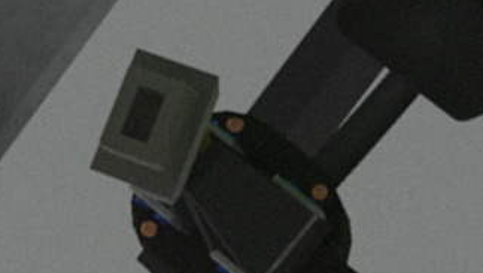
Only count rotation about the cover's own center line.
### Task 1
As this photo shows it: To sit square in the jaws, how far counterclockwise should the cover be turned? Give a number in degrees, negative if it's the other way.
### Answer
-18
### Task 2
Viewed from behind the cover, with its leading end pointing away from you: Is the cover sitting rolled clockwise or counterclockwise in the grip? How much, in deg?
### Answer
18° clockwise
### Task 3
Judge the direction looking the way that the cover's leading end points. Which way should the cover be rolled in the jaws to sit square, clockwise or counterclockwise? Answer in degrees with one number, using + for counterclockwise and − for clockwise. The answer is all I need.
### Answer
+18
